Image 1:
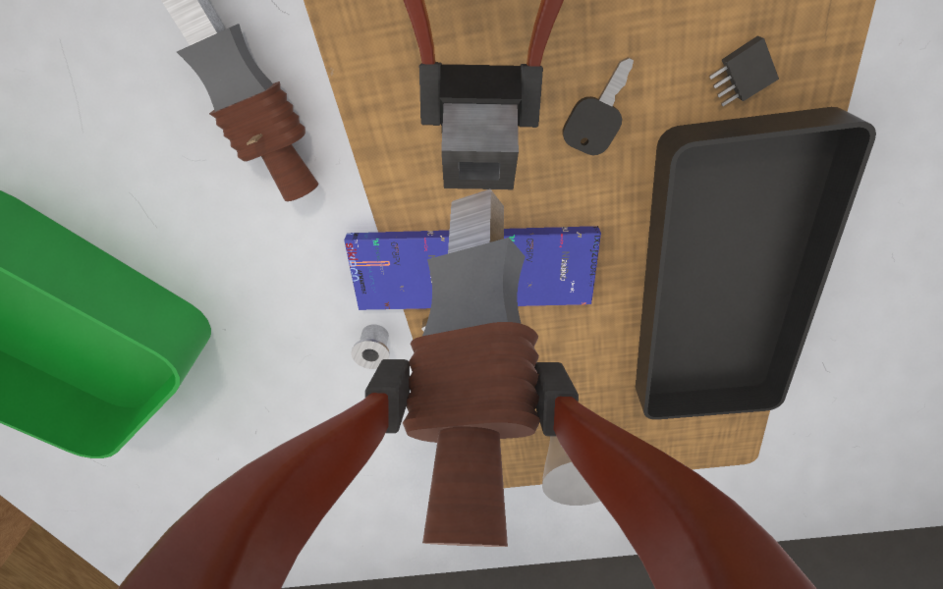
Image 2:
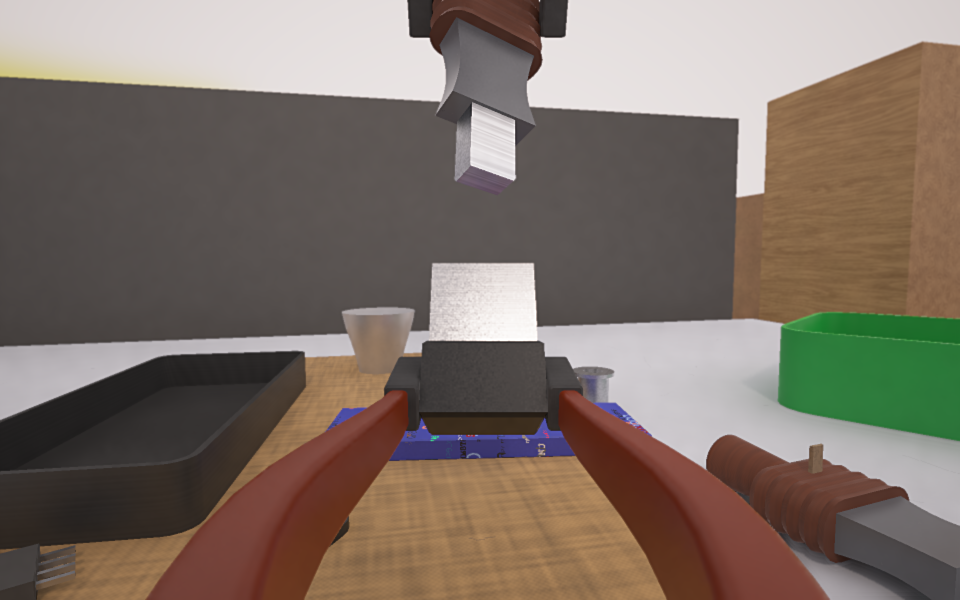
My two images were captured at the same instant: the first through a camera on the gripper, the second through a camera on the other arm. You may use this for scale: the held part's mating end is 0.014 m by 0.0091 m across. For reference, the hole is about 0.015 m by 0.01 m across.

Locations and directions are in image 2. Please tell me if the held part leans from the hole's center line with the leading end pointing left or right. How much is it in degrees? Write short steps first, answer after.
Leading end at (484, 181)
50 mm back along its center line: (487, 44)
If it were straight, that would be at (484, 51)
The difference has a component of 3.3 px right
At about 3.2 px/mm, that's 3.3 / 3.2 = 1.0 mm
Its rear end leans asin(1.0 / 50) = 1° that way, so its leading end points left
Answer: left, 1°
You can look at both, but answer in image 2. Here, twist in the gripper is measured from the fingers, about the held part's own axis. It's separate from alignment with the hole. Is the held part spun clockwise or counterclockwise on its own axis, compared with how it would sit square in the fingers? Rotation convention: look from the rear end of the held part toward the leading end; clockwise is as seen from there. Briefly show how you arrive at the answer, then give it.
Across its leading end, its midline runs from (463, 173) to (505, 188)
Square in the fingers, that would run from (460, 180) to (509, 181)
So it's rolled about 29° counterclockwise
Answer: counterclockwise
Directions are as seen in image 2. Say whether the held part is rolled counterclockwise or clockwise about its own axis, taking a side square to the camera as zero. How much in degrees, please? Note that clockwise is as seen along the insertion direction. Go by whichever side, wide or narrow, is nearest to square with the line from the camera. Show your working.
Across its leading end, its midline runs from (463, 173) to (505, 188)
Square to the camera, that would run from (460, 180) to (509, 181)
So it's rolled about 29° counterclockwise
Answer: counterclockwise, 29°
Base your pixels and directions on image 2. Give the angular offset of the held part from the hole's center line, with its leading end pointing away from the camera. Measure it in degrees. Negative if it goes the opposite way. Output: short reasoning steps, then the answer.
Leading end at (484, 181)
50 mm back along its center line: (487, 44)
If it were straight, that would be at (484, 51)
The difference has a component of 7.8 px closer to the camera
At about 2.75 px/mm, that's 7.8 / 2.75 = 2.8 mm
Its rear end leans asin(2.8 / 50) = 3° that way, so its leading end points farther from the camera
Answer: 3
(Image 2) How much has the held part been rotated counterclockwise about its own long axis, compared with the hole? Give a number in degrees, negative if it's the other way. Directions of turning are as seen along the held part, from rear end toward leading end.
30
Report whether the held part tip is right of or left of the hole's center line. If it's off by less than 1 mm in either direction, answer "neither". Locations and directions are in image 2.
neither
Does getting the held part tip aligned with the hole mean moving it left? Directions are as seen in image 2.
yes
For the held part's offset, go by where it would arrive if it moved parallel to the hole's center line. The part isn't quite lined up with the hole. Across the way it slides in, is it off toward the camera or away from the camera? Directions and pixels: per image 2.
toward
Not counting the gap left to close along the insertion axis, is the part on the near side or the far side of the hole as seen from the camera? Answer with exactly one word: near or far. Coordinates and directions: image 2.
near
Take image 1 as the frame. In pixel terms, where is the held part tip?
(477, 202)
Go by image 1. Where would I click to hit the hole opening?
(479, 171)
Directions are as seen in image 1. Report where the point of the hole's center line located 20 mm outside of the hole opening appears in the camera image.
(478, 218)
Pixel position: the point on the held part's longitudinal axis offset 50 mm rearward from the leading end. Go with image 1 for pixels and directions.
(472, 350)
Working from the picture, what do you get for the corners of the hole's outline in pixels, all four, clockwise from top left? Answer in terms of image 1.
(458, 161), (500, 162), (499, 180), (458, 179)
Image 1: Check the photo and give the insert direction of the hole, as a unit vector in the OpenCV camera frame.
[0.02, -0.91, 0.41]
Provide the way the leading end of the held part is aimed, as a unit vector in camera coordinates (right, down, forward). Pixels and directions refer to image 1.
[0.04, -0.89, 0.46]
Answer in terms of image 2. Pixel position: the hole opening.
(482, 282)
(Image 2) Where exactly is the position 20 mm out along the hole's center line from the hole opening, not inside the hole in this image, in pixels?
(482, 221)
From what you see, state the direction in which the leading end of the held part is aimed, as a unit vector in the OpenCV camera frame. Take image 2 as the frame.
[-0.02, 0.93, -0.36]
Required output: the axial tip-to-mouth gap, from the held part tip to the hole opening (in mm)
23.7 mm
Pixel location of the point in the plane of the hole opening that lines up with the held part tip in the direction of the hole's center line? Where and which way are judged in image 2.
(485, 256)
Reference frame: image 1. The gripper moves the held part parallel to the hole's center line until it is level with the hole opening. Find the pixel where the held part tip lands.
(478, 143)
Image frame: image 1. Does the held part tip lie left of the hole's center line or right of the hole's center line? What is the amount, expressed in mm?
left, 0.3 mm
